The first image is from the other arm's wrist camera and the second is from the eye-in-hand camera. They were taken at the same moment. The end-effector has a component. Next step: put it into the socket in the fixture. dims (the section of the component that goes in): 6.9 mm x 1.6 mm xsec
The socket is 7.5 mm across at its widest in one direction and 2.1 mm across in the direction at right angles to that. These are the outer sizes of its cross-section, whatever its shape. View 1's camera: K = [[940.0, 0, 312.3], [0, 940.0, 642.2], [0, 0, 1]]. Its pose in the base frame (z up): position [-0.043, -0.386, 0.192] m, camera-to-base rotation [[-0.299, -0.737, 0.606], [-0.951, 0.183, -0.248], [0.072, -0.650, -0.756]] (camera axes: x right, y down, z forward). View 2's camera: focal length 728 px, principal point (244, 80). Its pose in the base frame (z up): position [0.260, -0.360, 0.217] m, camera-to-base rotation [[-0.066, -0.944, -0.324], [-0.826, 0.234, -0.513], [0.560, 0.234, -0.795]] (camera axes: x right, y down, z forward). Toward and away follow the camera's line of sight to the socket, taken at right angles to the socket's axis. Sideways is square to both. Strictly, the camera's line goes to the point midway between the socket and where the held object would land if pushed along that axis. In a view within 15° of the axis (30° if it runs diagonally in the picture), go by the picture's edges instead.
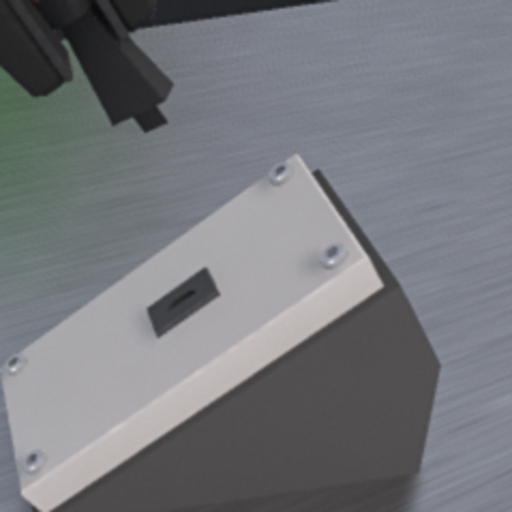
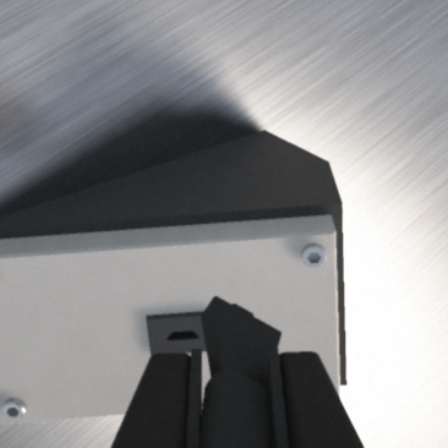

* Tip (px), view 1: (157, 126)
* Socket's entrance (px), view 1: (180, 299)
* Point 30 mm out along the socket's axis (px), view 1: (94, 186)
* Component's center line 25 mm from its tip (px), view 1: (76, 13)
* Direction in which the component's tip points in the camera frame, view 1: [0.51, 0.48, 0.72]
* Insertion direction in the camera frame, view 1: [0.45, 0.45, 0.77]
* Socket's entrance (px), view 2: (182, 335)
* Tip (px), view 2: (241, 310)
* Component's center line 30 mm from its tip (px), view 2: (237, 415)
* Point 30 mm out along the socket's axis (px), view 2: (174, 432)
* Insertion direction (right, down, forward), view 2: [-0.03, -0.32, 0.95]
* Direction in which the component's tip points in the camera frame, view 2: [0.02, -0.26, 0.97]
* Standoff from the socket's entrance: 22.4 mm
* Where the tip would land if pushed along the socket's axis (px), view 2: (239, 250)
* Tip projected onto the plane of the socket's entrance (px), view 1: (213, 211)
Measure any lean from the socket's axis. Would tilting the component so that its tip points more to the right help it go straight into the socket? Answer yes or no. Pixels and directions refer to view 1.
no
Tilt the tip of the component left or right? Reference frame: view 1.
Left
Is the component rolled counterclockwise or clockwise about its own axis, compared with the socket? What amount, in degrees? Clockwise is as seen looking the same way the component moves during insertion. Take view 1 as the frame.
Clockwise, 35°
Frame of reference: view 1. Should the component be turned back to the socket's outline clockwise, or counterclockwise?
counterclockwise
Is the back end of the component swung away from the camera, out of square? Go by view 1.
Yes
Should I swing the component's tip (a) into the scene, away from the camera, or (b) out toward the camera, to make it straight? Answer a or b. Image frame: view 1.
a
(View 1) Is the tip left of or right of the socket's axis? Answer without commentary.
Right
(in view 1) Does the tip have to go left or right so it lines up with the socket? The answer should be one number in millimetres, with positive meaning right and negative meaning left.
-17.4
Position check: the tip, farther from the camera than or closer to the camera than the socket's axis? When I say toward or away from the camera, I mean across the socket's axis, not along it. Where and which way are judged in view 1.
Farther
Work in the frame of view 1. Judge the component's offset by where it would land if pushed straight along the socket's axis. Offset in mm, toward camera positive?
-20.7 mm
